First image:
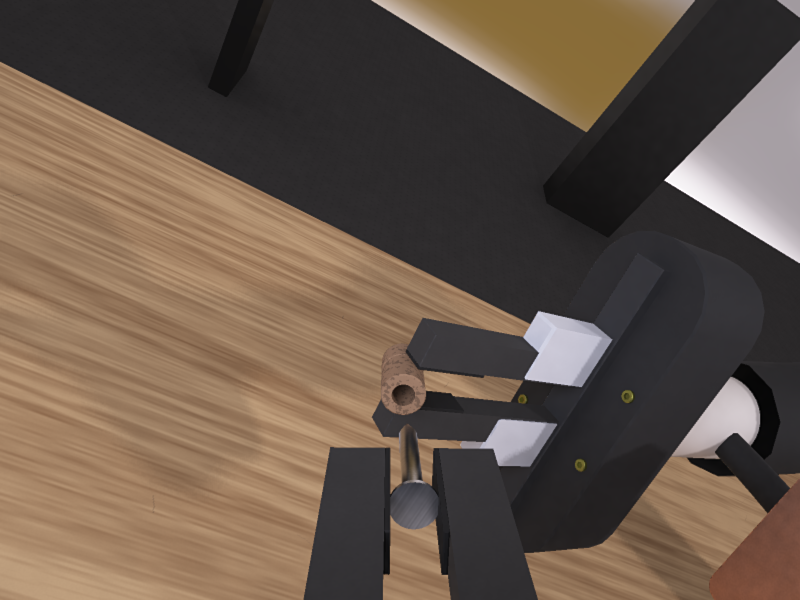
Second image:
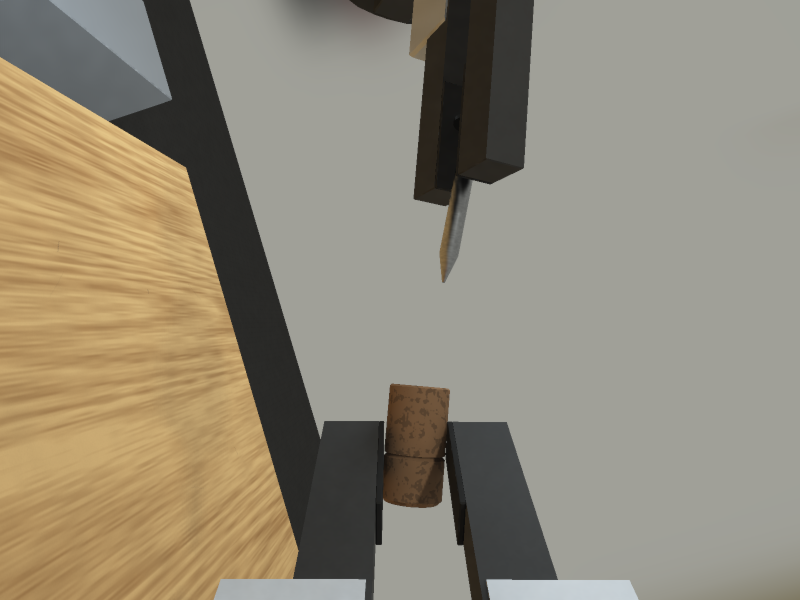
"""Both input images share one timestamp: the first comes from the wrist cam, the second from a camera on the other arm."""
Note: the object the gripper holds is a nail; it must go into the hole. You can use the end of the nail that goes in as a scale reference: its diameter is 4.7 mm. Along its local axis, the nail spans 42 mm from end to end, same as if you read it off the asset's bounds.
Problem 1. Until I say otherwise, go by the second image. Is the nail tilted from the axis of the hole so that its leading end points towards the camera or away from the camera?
towards
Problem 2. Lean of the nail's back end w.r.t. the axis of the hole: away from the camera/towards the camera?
away
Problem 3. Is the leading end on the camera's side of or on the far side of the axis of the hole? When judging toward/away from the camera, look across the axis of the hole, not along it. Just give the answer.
far side
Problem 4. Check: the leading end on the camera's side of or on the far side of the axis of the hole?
far side
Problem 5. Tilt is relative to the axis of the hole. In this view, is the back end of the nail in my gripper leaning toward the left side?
No
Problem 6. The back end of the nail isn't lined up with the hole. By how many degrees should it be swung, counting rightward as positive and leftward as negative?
-6°
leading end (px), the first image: [406, 424]
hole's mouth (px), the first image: [403, 395]
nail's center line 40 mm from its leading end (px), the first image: [413, 500]
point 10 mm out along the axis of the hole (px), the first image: [404, 410]
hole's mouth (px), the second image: [420, 386]
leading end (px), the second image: [443, 282]
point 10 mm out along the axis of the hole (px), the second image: [423, 343]
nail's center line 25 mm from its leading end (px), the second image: [462, 185]
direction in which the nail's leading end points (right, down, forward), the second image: [-0.20, 0.96, -0.18]
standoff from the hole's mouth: 25.1 mm
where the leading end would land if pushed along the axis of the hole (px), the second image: [435, 387]
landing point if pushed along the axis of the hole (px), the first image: [404, 384]
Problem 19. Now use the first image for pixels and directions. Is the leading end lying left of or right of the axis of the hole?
right
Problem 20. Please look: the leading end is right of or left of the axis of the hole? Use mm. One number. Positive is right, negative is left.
0.6
